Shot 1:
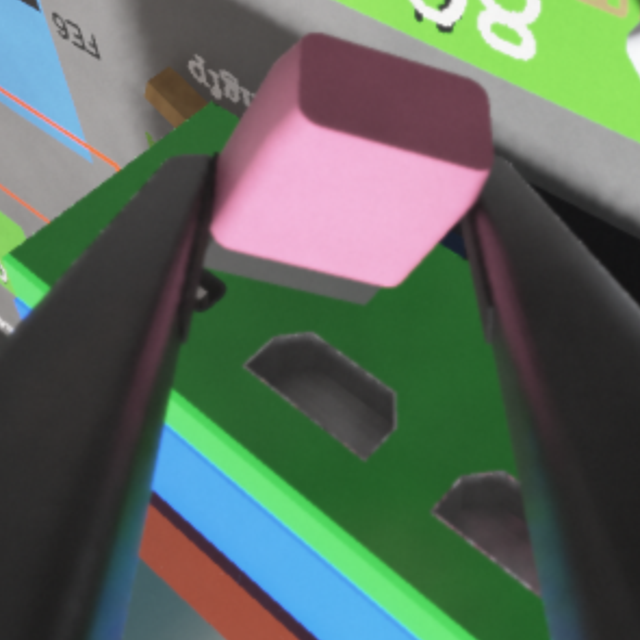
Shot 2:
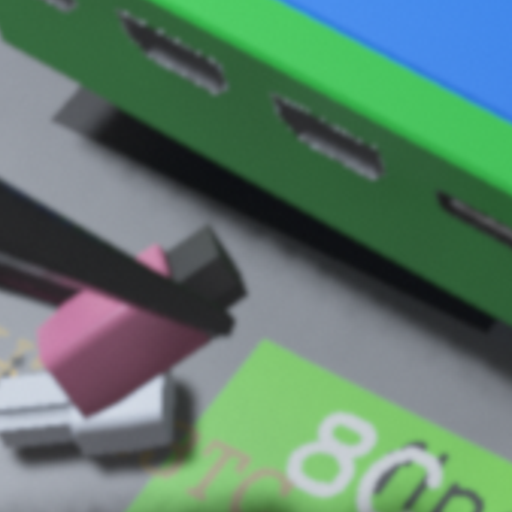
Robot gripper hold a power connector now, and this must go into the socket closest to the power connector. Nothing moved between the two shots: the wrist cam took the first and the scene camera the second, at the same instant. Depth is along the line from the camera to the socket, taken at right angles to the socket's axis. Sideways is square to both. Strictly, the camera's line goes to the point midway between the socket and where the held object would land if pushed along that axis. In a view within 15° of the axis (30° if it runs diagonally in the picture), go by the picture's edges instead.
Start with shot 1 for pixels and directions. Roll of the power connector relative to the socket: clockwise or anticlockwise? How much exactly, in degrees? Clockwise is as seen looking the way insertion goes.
Anticlockwise, 42°

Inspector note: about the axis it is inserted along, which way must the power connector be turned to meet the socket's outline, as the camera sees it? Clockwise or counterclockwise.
clockwise

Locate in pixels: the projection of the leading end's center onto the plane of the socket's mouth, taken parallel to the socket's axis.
(302, 386)

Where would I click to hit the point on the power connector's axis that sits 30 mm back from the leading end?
(377, 128)

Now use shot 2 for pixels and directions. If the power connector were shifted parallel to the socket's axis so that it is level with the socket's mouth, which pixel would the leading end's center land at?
(340, 139)

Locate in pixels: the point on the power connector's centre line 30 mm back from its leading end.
(87, 356)

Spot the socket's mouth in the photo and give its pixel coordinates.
(330, 140)

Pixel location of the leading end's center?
(229, 261)

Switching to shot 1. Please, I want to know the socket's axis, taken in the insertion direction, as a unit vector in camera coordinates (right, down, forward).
[0.06, 0.72, 0.69]

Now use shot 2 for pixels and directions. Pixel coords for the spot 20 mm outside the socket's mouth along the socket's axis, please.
(260, 216)

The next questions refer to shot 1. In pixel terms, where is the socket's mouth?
(327, 386)

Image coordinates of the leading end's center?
(283, 254)

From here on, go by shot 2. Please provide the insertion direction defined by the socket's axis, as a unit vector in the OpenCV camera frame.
[0.55, -0.70, 0.45]

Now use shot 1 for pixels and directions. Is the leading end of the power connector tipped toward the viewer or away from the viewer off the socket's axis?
Away

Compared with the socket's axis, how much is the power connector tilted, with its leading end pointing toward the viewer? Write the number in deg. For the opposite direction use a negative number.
-11
